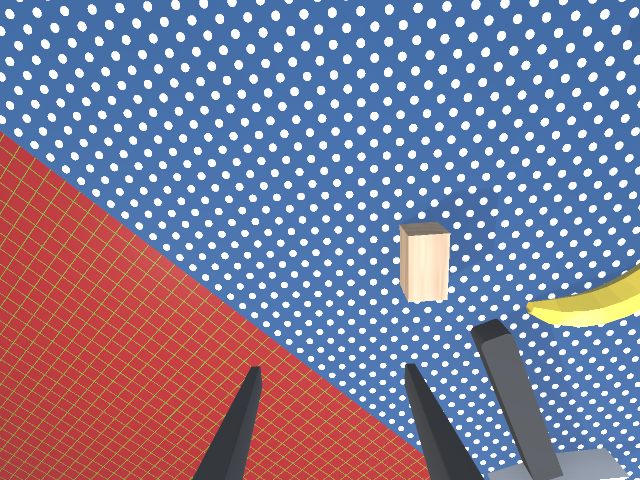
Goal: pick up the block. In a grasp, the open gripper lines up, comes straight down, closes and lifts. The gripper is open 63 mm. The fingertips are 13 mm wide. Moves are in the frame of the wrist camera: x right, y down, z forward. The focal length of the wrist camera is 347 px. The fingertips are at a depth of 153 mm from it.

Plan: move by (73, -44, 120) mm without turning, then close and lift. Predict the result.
It's held firmly, and lifts cleanly.

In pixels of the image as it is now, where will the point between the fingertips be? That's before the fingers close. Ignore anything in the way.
(419, 259)

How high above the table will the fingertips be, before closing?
27 mm

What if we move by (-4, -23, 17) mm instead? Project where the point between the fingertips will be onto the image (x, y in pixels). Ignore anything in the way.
(322, 313)

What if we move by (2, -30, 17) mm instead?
(335, 298)

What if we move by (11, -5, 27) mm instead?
(352, 345)

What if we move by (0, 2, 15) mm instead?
(331, 367)
